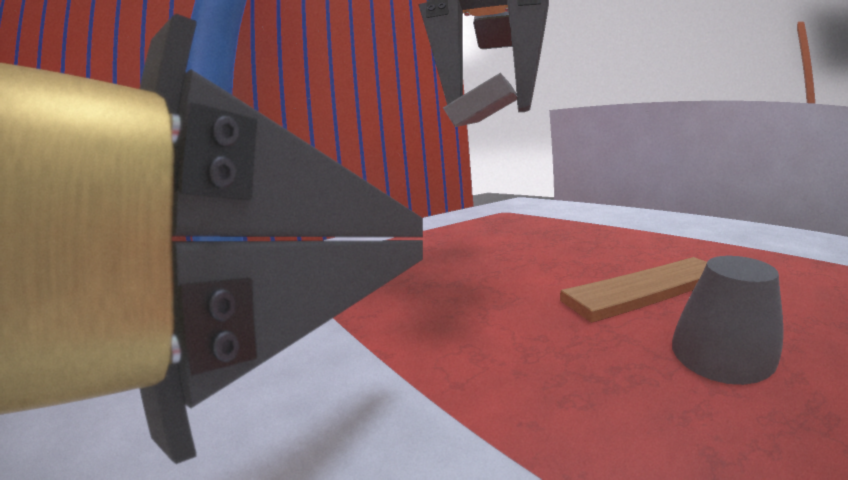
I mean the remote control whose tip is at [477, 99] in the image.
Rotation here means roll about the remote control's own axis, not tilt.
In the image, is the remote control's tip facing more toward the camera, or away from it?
Toward

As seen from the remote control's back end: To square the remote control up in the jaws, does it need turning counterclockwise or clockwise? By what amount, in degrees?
Counterclockwise, 26°

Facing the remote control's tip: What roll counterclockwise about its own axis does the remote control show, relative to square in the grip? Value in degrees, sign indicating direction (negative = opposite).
+26

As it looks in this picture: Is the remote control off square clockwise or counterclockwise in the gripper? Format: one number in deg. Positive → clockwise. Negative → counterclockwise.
-26
